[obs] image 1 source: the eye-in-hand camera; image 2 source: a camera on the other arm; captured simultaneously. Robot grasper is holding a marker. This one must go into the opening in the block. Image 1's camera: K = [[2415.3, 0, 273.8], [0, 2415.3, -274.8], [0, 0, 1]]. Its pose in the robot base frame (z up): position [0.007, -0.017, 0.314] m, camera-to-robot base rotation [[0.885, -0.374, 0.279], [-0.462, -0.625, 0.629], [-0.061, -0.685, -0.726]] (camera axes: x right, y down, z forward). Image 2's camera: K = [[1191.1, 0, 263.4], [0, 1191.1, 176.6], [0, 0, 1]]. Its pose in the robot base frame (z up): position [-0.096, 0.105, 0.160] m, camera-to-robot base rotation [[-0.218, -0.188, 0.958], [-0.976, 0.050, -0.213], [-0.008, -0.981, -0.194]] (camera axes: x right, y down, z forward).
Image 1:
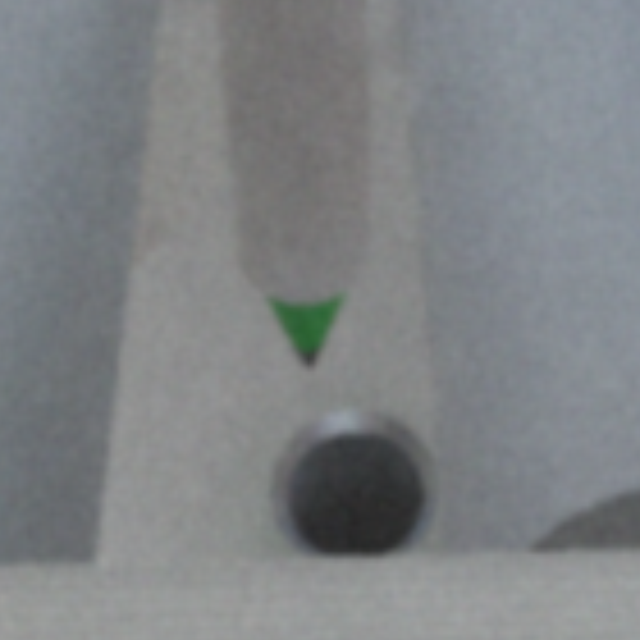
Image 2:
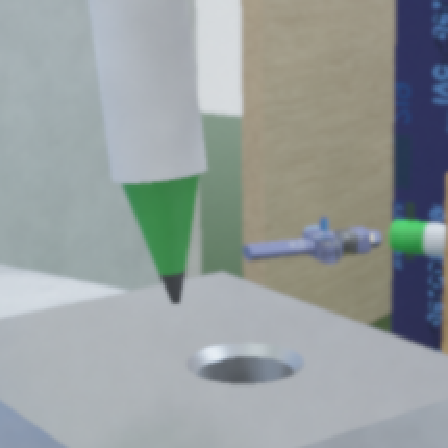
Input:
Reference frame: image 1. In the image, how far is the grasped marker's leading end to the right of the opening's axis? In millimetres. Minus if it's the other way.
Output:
-3.2
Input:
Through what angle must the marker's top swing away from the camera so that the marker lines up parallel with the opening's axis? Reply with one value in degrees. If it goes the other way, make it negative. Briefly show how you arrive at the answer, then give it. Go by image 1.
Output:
If it were straight, the marker would be seen about 29° from end-on
It's seen about 35° from end-on
Its top leans 35 - 29 = 6° further from the camera, so its lower end points nearer to the camera
So: -6
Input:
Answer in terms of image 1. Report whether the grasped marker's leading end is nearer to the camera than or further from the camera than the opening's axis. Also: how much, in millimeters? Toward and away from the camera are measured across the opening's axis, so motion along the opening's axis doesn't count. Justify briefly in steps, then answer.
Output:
Image 1: lower end at (308, 362), opening at (355, 488)
Image 2: lower end at (176, 303), opening at (245, 362)
Let g be the gap along the axis, d the offset away from image 1's camera, and s the offset to the right in image 1
s ≈ -3.2 mm
In image 1 it looks 11.3 mm out along the axis: 0.44 g + 0.9 d + 0.01 s = 11.3
In image 2 it looks 7.7 mm out along the axis: 0.94 g + 0.07 d + 0.34 s = 7.7
Solving: g = 8.7 mm, d = 8.3 mm
So: further, 8.3 mm
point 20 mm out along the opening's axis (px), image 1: (346, 381)
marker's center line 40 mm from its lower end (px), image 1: (294, 67)
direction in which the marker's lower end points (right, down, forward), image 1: [0.04, 0.76, 0.64]
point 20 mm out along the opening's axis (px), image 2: (243, 214)
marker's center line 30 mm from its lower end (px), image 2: (146, 71)
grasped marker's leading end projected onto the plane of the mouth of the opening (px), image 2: (177, 367)
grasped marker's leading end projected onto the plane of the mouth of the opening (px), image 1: (313, 407)
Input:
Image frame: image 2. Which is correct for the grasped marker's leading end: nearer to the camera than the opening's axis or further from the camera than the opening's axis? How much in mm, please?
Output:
nearer, 1.1 mm
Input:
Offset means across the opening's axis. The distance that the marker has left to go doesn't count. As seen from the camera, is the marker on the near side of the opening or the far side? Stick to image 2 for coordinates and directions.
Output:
near
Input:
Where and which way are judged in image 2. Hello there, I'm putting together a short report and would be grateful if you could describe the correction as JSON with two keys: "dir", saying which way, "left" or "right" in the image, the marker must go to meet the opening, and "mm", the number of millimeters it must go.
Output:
{"dir": "right", "mm": 8.9}
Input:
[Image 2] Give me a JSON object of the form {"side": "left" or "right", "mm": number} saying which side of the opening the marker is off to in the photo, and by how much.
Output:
{"side": "left", "mm": 8.9}
